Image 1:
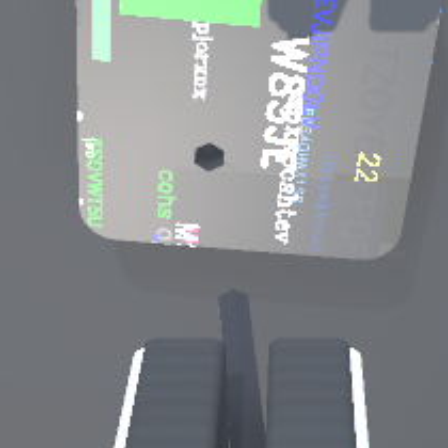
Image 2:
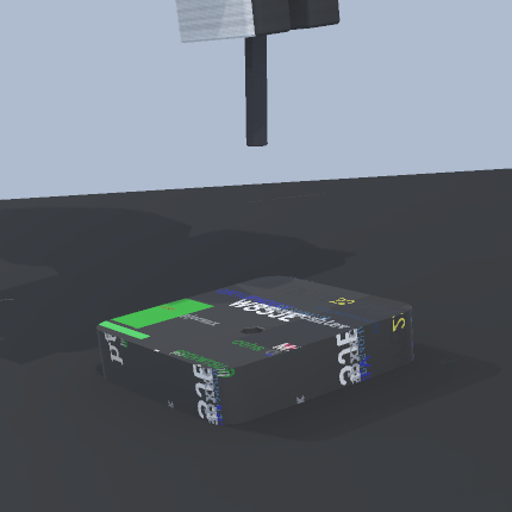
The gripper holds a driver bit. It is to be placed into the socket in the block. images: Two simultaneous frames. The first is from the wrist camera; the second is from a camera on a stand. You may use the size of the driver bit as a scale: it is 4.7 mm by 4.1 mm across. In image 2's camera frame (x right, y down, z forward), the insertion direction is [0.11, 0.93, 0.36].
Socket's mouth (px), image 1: (209, 157)
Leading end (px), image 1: (233, 301)
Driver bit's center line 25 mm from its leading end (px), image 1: (246, 429)
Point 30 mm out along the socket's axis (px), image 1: (194, 258)
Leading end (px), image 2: (256, 145)
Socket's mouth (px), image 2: (252, 330)
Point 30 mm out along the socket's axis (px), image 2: (238, 197)
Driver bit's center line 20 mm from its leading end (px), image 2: (255, 48)
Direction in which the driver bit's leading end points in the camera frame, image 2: [0.02, 0.96, 0.29]
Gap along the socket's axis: 40 mm
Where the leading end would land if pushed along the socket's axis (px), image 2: (273, 323)
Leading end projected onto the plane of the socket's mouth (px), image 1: (245, 159)
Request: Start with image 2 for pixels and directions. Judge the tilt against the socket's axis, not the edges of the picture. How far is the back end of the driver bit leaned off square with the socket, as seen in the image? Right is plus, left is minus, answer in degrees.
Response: 5°
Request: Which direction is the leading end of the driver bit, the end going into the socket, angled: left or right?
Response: left
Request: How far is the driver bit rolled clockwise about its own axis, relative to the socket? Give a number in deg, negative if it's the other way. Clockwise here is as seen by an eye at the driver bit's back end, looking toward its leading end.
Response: -6
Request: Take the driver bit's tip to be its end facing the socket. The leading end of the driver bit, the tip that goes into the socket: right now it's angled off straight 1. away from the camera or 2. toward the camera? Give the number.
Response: 2
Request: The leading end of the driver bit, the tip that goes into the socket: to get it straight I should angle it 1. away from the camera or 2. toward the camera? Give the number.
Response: 1
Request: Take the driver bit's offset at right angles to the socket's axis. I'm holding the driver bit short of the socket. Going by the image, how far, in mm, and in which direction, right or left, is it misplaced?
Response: 5 mm, right
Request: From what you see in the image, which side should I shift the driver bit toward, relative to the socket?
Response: The left
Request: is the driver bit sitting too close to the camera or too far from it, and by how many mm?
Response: too far from the camera, 4 mm
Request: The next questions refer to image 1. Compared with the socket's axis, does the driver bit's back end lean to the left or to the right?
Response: Right
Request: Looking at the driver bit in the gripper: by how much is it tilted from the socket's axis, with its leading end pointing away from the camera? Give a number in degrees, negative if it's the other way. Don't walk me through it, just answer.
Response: 1
